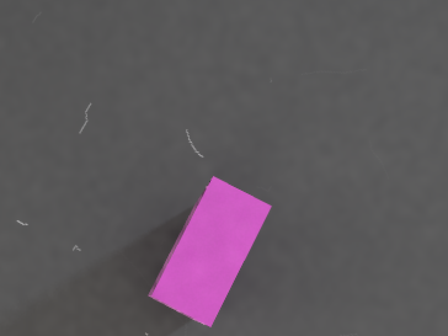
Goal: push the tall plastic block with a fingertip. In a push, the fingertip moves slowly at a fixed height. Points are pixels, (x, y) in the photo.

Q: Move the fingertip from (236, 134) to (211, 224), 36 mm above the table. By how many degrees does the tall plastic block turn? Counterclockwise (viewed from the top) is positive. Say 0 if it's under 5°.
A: 0
